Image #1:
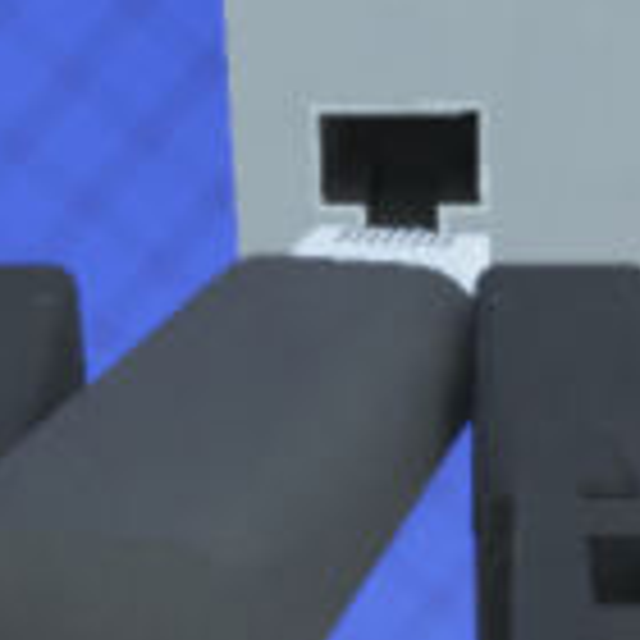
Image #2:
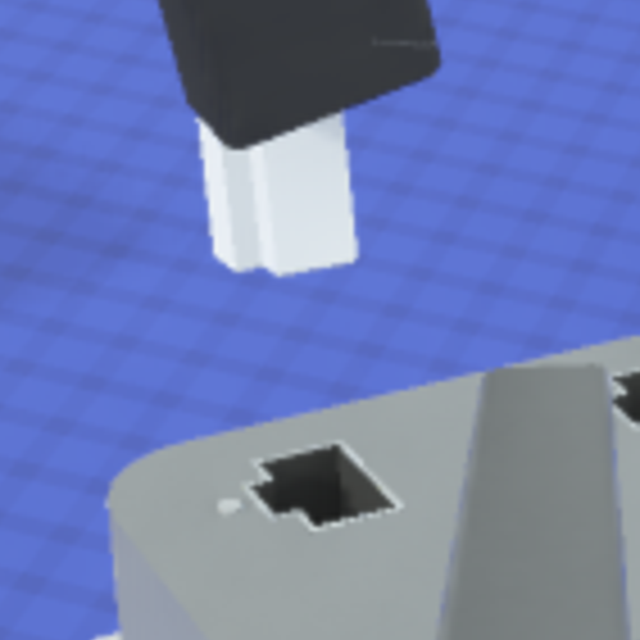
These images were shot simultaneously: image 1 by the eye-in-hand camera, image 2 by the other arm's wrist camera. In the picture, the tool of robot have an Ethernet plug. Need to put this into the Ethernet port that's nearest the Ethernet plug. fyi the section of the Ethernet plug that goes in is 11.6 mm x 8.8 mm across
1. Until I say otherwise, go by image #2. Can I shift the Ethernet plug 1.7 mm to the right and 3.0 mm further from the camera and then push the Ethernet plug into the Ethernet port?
Not yet. Tilt the Ethernet plug's rear end 3° to the right and 9° nearer to the camera, pivoting on its leading end. Then make that move, and push it straight in.
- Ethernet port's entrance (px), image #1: [399, 158]
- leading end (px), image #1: [404, 277]
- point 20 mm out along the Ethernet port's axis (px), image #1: [375, 228]
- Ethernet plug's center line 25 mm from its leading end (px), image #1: [298, 397]
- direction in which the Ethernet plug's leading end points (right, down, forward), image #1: [0.23, -0.34, 0.91]
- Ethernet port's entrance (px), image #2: [326, 485]
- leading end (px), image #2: [291, 253]
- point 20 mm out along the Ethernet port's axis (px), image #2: [314, 266]
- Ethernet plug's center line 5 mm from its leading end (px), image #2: [284, 191]
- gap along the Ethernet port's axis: 22.6 mm
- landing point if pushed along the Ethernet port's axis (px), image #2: [306, 503]
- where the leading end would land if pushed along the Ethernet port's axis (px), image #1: [428, 193]
